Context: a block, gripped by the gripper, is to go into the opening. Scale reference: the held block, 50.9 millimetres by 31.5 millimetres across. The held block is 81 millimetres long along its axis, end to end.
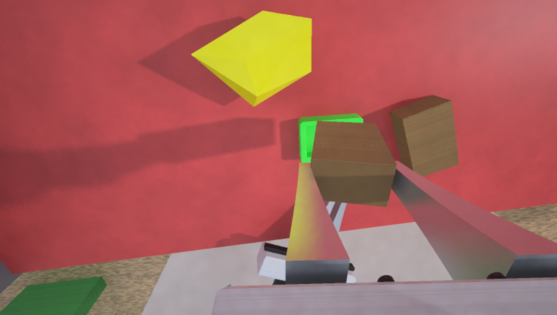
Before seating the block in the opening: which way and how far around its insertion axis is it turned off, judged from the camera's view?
clockwise 3.2°
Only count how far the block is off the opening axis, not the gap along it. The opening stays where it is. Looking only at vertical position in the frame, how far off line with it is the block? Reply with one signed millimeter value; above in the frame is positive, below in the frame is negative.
+22.0 mm
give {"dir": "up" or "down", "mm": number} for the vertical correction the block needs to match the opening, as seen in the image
{"dir": "down", "mm": 22.0}
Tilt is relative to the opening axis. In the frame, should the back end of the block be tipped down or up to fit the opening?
up
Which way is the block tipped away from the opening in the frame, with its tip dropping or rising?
rising
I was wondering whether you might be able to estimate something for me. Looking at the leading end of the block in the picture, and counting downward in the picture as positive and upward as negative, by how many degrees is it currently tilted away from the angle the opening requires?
-1.5°
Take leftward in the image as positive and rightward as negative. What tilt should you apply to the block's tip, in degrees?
12.1°
